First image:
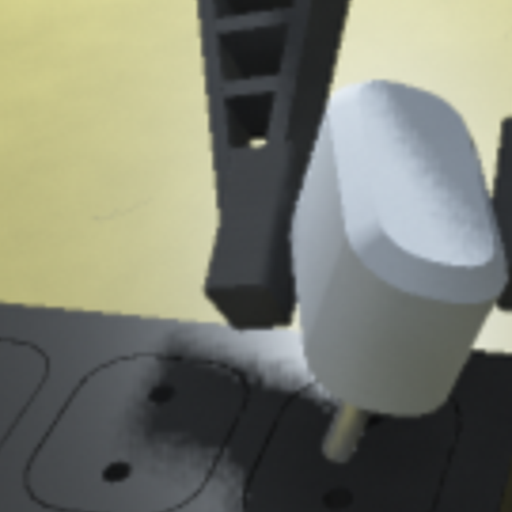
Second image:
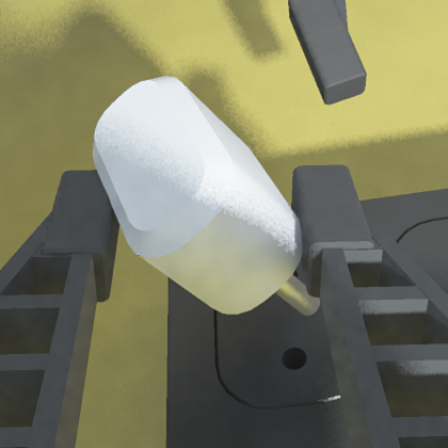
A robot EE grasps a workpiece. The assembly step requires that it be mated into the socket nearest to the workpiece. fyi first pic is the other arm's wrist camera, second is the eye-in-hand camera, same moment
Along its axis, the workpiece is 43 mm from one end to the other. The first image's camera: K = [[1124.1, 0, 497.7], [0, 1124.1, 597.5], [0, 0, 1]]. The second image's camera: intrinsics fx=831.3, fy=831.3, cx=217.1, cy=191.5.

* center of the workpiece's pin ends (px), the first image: (330, 403)
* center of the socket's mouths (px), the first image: (354, 456)
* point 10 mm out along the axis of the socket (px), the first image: (346, 408)
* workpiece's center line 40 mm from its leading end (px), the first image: (416, 188)
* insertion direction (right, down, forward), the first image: [0.03, 0.63, 0.78]
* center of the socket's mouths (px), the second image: (290, 315)
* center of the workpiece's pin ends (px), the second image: (289, 271)
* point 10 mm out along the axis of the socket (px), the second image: (283, 288)
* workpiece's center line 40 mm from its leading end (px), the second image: (157, 160)
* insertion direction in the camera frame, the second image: [0.19, 0.63, 0.76]
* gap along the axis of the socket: 13 mm
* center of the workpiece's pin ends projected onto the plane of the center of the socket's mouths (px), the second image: (297, 306)
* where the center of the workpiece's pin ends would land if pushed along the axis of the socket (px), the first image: (342, 463)
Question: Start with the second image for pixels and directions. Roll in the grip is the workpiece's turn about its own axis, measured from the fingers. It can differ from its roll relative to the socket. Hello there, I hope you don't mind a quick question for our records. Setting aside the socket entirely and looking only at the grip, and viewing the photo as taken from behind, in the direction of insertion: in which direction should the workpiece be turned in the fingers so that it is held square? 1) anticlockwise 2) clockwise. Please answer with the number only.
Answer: 2
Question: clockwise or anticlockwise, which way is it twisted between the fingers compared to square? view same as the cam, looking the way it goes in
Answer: anticlockwise
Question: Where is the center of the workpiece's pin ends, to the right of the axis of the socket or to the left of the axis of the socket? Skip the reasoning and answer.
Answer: right
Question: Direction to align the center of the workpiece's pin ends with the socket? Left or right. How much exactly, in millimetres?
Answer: left, 2 mm
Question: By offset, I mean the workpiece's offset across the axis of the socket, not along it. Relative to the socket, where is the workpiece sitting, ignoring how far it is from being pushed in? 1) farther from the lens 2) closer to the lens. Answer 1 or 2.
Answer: 1
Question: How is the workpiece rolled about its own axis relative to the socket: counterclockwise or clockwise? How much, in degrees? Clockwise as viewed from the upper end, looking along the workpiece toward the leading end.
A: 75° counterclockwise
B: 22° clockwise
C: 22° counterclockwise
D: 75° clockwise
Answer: C
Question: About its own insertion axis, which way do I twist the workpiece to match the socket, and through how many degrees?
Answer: Clockwise, through 22 degrees.
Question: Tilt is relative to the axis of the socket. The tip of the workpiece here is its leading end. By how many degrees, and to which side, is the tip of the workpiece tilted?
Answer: 25° to the right
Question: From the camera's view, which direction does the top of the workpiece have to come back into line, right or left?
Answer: Right
